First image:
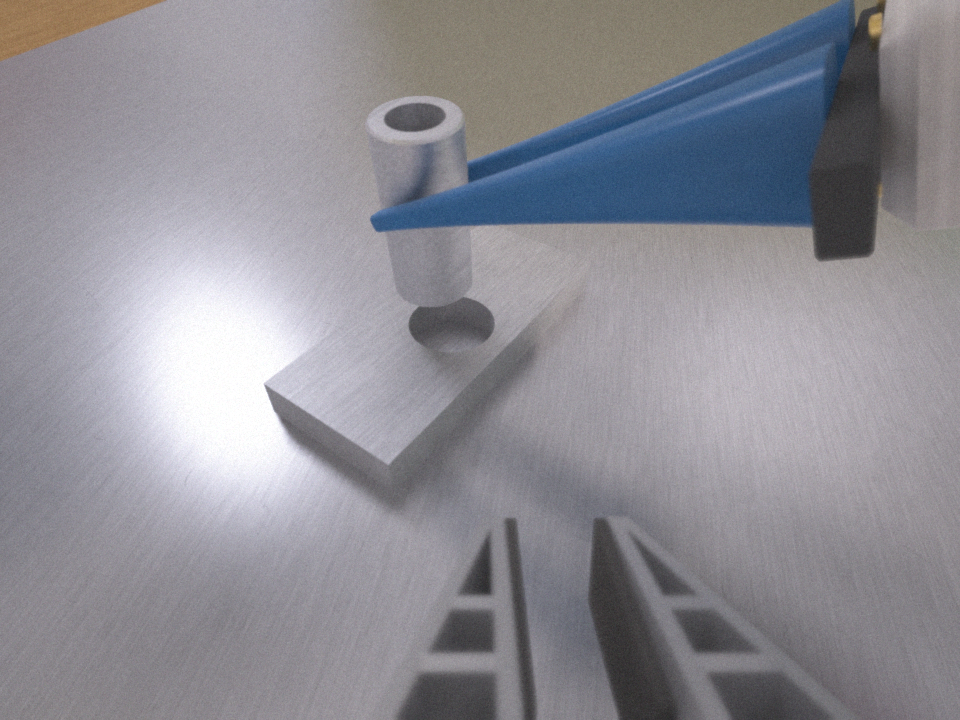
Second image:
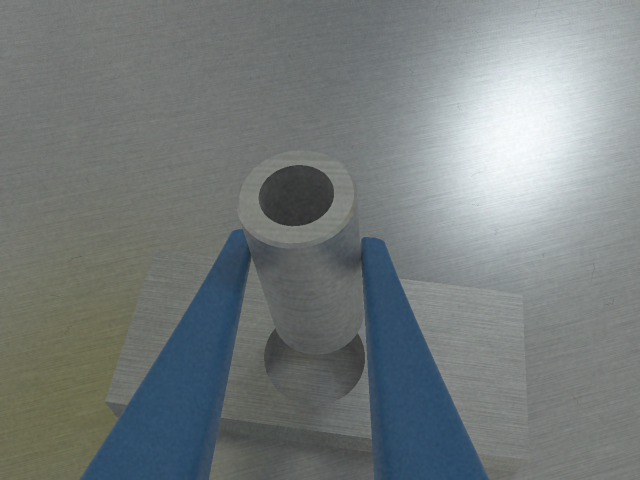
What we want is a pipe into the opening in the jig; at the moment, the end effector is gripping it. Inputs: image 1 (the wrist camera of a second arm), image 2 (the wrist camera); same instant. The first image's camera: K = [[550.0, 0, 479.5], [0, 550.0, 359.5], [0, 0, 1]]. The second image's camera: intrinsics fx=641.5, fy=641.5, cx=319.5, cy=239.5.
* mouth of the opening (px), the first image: (451, 322)
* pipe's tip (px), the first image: (434, 280)
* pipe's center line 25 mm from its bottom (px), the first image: (426, 220)
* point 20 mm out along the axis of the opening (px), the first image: (450, 277)
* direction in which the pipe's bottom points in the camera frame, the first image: [0.03, 0.65, 0.76]
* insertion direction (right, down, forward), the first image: [-0.01, 0.71, 0.70]
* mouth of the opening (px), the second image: (314, 355)
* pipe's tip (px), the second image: (318, 311)
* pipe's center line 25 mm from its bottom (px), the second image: (310, 269)
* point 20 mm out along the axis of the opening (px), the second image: (314, 328)
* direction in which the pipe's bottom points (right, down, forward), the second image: [0.08, 0.54, 0.84]
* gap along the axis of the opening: 15.9 mm
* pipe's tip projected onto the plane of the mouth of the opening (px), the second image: (317, 334)
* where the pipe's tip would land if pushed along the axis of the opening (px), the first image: (436, 315)

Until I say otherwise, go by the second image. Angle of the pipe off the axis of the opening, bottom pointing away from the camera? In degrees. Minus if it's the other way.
0

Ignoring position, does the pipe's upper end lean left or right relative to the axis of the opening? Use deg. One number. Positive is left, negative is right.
+5

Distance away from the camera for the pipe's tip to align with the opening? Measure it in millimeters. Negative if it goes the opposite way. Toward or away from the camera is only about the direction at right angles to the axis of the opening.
-7.3

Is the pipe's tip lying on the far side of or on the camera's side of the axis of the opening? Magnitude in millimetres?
7.3 mm to the far side
